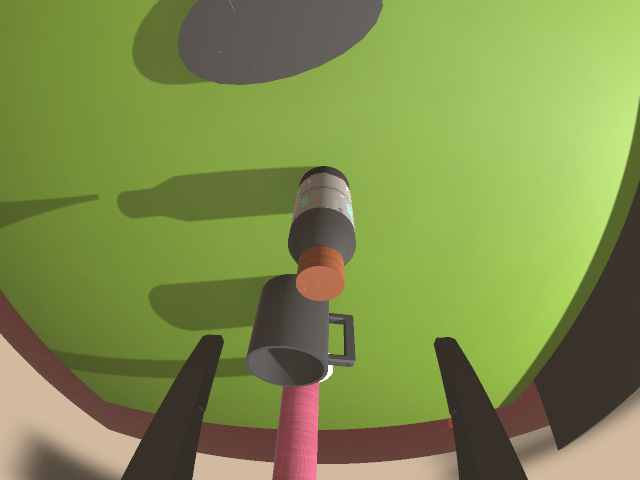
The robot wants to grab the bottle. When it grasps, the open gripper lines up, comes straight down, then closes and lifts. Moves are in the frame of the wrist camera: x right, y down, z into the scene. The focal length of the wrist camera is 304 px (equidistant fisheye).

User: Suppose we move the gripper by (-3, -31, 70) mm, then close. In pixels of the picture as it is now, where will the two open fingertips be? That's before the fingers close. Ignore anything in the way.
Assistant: (250, 258) and (393, 259)

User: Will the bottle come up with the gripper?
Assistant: Yes.

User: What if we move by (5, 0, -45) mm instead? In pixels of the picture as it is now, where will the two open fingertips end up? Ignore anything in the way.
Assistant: (193, 383) and (496, 381)

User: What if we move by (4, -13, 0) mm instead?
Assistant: (230, 310) and (445, 311)

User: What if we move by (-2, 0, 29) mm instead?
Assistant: (236, 321) and (411, 323)

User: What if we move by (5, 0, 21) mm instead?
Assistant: (244, 326) and (428, 327)
